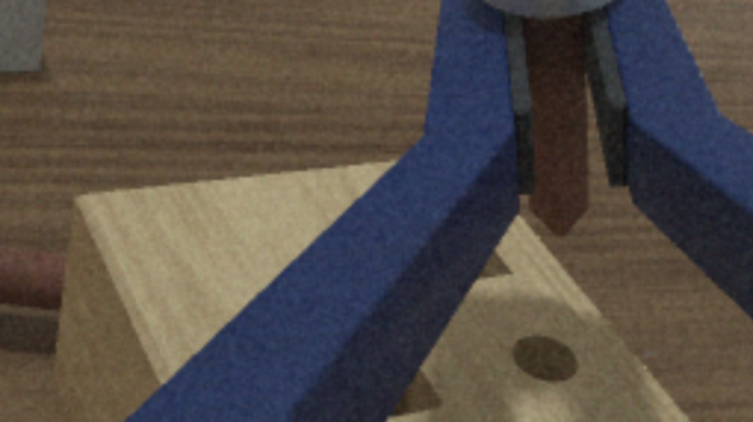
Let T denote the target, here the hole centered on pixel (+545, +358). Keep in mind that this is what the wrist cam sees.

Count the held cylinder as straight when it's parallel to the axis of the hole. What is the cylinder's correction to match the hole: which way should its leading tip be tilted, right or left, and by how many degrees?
Left, 16 degrees

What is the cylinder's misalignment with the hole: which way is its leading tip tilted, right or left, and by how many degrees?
Right, 16 degrees

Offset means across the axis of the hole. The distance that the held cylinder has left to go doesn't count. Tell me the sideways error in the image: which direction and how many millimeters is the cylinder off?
Left, 2.5 mm

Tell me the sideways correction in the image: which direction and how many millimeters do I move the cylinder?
Right, 2.5 mm

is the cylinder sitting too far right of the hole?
no

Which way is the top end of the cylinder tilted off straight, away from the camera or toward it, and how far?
Toward the camera, 4 degrees

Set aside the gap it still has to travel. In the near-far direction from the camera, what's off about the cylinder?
It's too far from the camera.

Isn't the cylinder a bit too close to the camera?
No

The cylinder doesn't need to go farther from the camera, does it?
No, it doesn't.
